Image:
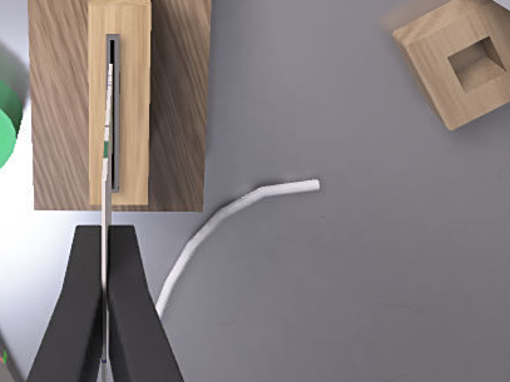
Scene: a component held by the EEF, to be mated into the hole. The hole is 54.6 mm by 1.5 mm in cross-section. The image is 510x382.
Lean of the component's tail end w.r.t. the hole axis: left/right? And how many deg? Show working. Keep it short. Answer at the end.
Tip at (110, 149)
50 mm back along its center line: (107, 224)
If it were straight, that would be at (108, 240)
The difference has a component of 1.5 px left
At about 4.09 px/mm, that's 1.5 / 4.09 = 0.4 mm
Its tail end leans asin(0.4 / 50) = 0° that way
So: 0°
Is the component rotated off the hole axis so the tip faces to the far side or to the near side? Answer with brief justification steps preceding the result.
Tip at (110, 149)
50 mm back along its center line: (107, 224)
If it were straight, that would be at (108, 240)
The difference has a component of 15.4 px to the near side
At about 3.6 px/mm, that's 15.4 / 3.6 = 4.3 mm
Its tail end leans asin(4.3 / 50) = 5° that way, so its tip points to the far side
So: far side
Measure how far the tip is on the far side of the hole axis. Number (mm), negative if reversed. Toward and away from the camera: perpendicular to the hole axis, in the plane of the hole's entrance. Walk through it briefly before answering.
Tip at (110, 149), hole at (112, 116)
Gap along the axis ≈ 28.9 mm
Pushed straight in, it lands at (111, 111)
Its miss has a component of 5.4 px to the near side
Scale that way ≈ 2.73 px/mm
Offset = 5.4 / 2.73 = 2.0 mm
So: -2.0
